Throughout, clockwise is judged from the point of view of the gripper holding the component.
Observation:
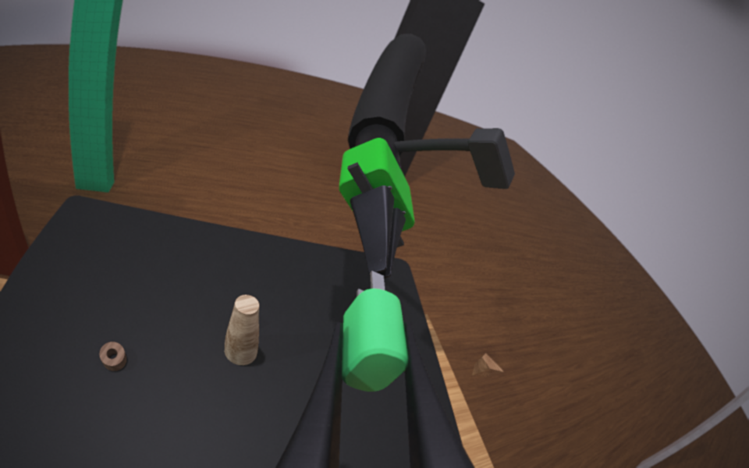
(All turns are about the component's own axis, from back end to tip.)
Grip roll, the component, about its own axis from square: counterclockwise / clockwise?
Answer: Clockwise
